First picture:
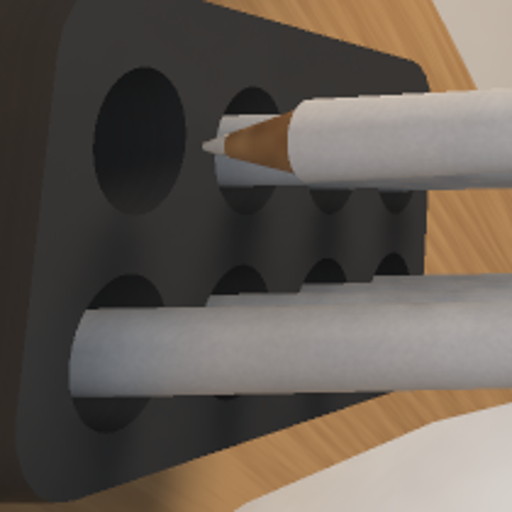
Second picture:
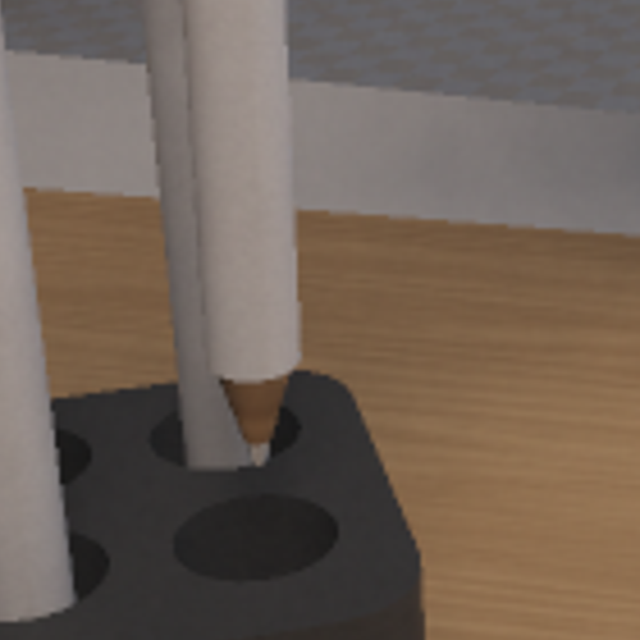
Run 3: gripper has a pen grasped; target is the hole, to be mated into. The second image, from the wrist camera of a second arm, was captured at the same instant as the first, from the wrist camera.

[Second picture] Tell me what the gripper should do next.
It's lined up and straight, so push it straight in.
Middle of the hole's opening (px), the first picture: (142, 140)
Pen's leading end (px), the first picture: (205, 146)
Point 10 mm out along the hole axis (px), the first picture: (225, 138)
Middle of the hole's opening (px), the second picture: (255, 536)
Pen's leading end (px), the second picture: (258, 463)
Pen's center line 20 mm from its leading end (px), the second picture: (249, 294)
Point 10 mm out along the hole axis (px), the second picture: (248, 454)
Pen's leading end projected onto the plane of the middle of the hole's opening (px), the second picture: (264, 530)
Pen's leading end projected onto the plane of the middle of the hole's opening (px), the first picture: (135, 148)
